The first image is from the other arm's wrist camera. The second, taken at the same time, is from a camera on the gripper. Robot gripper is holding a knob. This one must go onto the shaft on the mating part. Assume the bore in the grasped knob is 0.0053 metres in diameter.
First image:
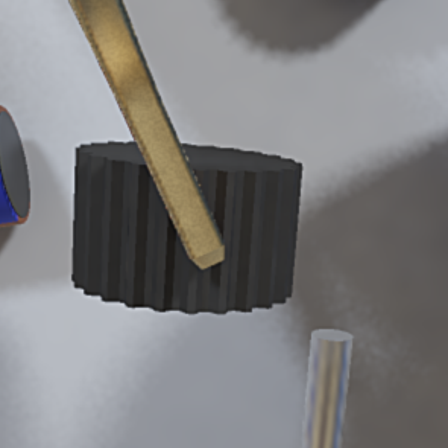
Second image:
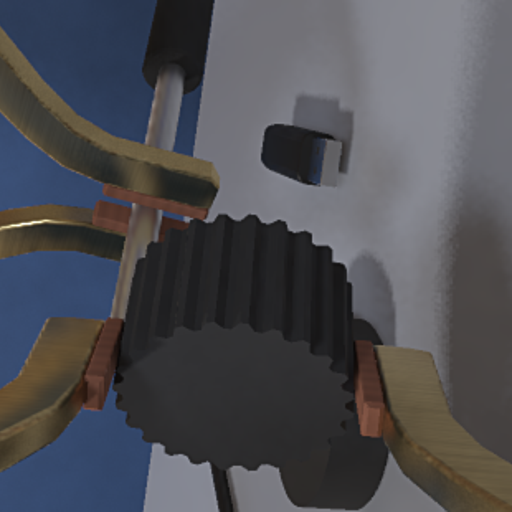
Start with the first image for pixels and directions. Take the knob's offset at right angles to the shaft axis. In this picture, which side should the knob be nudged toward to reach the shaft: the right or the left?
It should be nudged toward the right.
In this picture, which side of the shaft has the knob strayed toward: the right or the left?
It has strayed toward the left.
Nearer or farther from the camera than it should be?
farther
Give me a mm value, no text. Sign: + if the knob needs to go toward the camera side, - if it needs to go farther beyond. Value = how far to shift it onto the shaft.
12.9
